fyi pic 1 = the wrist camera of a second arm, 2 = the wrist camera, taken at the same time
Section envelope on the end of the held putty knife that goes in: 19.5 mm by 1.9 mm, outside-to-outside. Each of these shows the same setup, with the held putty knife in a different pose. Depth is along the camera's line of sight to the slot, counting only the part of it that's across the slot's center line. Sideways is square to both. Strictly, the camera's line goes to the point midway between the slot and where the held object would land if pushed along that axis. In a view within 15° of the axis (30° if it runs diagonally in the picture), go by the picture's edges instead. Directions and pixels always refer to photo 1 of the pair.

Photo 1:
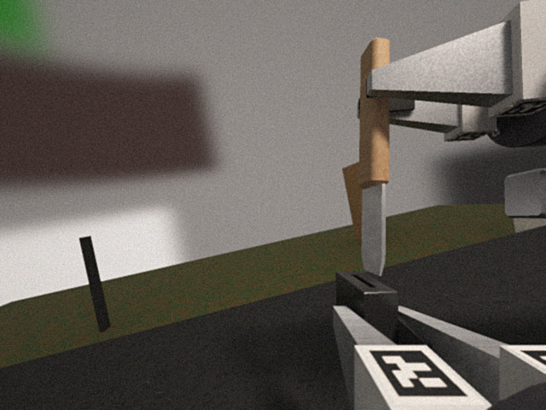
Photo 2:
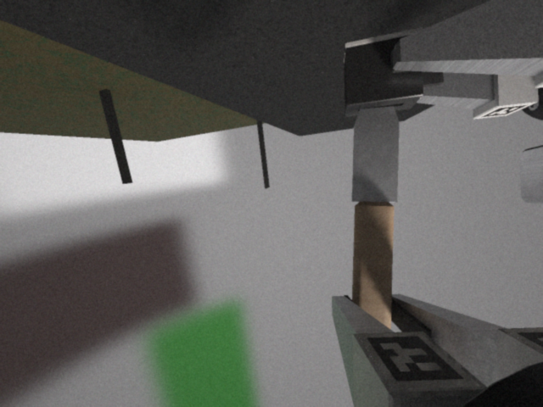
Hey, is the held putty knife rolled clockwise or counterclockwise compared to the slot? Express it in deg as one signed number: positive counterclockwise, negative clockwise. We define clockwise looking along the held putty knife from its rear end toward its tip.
0
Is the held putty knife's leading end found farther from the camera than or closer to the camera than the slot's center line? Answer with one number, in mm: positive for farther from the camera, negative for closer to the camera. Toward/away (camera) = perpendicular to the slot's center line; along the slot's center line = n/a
6
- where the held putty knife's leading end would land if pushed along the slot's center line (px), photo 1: (372, 278)
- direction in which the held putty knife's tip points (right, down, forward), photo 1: [-0.05, 1.00, -0.08]

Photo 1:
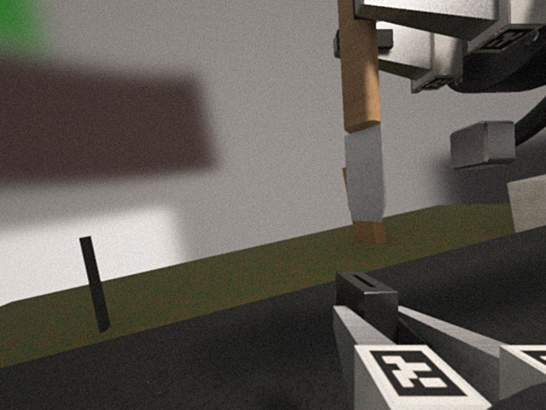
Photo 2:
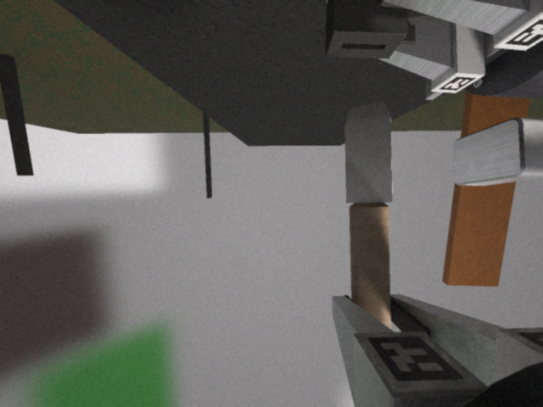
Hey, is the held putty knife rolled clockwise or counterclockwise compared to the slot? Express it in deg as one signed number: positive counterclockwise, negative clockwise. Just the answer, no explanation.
32
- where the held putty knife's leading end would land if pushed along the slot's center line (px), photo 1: (367, 280)
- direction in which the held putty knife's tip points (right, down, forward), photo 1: [0.07, 1.00, 0.04]

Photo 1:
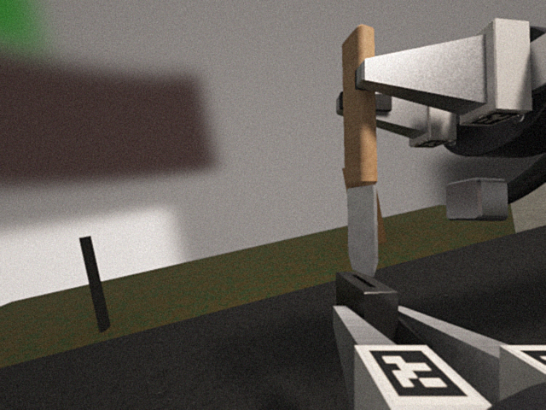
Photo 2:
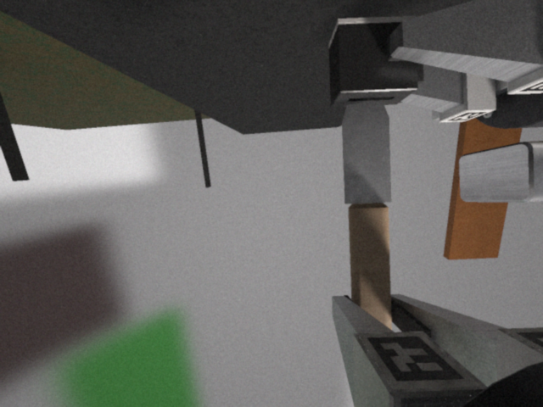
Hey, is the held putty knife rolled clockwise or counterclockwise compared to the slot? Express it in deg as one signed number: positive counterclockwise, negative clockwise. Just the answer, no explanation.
14
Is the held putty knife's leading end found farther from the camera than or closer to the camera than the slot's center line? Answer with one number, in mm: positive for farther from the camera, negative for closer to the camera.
5
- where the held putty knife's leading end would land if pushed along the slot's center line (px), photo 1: (362, 277)
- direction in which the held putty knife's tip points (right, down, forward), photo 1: [0.02, 1.00, -0.01]
